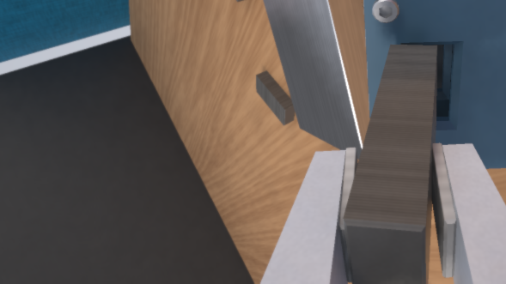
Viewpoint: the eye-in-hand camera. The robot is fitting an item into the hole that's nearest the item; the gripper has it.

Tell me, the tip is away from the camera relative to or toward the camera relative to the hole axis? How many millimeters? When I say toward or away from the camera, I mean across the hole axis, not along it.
Toward, 5.0 mm

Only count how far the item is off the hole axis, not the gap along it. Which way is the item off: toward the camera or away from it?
Toward the camera, 5.0 mm.

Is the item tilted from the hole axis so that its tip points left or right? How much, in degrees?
Right, 9.0 degrees

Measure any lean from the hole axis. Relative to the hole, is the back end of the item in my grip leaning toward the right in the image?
No

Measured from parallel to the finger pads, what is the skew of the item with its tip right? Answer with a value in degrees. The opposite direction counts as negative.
9.1

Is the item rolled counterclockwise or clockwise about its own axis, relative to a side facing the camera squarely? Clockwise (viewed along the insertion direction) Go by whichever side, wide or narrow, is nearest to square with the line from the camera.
Counterclockwise
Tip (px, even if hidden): [414, 85]
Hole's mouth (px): [430, 89]
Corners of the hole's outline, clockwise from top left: [407, 49], [455, 47], [450, 124], [407, 126]
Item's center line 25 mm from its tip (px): [405, 149]
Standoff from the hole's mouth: 4.1 mm
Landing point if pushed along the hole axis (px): [413, 77]
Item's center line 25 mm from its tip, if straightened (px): [423, 150]
